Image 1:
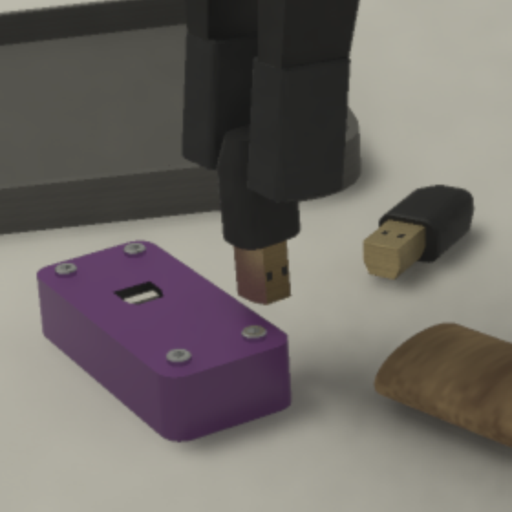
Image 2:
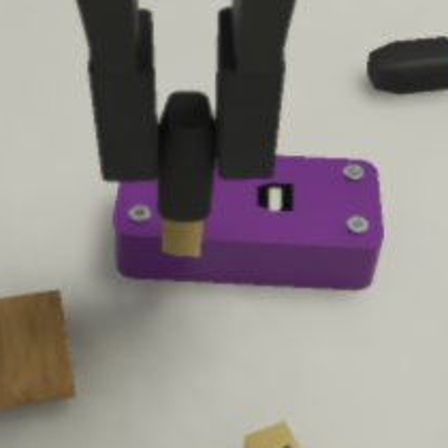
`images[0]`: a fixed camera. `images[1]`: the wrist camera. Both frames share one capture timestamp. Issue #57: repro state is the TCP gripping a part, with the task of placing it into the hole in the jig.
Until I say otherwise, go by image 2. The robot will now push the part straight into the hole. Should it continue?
No. Tilt the part's rear end 3° left, pivoting on its tip. Twist it 5° clockwise, as seen from its rear end. Move the part 18.6 mm right and 16.6 mm to the far side. Then push it straight in.
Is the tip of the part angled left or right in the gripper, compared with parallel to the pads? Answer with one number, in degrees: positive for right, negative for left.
-3
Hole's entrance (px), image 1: [140, 293]
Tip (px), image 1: [266, 295]
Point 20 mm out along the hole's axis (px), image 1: [132, 199]
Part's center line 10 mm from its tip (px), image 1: [262, 246]
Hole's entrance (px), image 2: [275, 196]
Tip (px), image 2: [180, 242]
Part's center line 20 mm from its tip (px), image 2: [185, 165]
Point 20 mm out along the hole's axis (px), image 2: [283, 120]
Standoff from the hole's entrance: 2.2 mm
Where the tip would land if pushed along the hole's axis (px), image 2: [180, 249]
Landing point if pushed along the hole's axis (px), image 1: [267, 306]
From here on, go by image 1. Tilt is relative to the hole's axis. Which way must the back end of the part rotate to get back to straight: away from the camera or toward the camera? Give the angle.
Toward the camera, 2°
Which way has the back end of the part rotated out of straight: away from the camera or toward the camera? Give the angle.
Away from the camera, 2°
